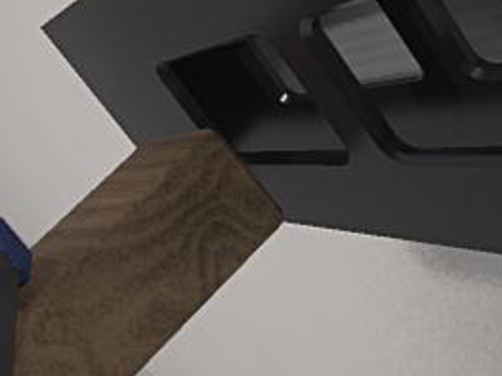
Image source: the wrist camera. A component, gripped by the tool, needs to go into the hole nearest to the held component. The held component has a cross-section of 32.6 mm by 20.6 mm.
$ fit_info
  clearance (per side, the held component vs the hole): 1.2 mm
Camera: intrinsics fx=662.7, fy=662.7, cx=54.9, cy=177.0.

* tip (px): (209, 174)
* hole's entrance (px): (240, 109)
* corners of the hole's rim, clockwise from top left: (155, 69), (261, 37), (350, 160), (225, 160)
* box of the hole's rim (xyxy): [155, 37, 350, 160]
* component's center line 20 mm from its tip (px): (134, 248)
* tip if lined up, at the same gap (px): (212, 135)
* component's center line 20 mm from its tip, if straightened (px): (134, 248)
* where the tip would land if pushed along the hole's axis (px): (234, 150)

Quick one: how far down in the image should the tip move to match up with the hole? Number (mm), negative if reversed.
-4

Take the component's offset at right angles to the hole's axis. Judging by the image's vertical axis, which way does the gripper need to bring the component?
Up

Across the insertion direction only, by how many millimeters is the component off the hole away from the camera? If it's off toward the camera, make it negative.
+14 mm
